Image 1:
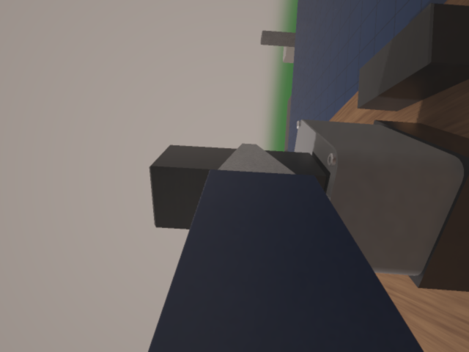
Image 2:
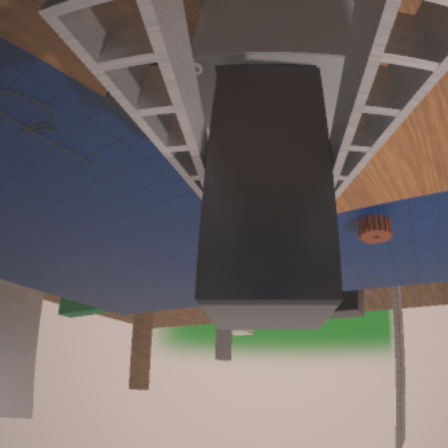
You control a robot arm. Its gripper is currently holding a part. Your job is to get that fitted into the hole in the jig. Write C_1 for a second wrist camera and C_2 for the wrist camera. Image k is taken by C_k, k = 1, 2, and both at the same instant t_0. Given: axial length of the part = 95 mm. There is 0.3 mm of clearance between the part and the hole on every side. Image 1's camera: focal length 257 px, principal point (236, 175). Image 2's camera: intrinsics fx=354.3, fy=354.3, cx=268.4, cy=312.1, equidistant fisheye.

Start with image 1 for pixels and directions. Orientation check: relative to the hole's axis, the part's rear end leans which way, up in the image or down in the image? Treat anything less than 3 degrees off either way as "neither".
neither
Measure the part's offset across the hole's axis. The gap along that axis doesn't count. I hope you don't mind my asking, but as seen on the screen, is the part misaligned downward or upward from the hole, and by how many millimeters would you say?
Downward, 1.2 mm
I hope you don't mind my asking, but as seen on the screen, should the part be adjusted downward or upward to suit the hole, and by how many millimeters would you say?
Upward, 1.2 mm
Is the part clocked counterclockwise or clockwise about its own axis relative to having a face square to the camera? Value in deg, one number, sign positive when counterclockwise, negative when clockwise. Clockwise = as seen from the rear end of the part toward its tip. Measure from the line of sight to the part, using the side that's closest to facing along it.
-26.1
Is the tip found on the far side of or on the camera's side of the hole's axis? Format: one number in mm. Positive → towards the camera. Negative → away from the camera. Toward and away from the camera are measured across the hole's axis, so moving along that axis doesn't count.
-0.1
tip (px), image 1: (313, 192)
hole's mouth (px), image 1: (314, 190)
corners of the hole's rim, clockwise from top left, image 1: (312, 150), (330, 173), (316, 235), (302, 202)
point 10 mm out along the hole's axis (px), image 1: (298, 189)
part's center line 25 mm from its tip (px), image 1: (273, 190)
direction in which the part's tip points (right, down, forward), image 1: [1.00, 0.06, -0.01]
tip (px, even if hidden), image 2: (268, 98)
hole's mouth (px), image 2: (266, 98)
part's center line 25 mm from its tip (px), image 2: (268, 140)
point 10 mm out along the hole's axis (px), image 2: (265, 114)
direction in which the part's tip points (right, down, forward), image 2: [0.00, -0.97, 0.22]
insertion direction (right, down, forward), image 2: [0.02, -0.97, 0.22]
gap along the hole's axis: 0.5 mm
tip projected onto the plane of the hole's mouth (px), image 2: (268, 97)
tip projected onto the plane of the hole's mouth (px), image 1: (314, 192)
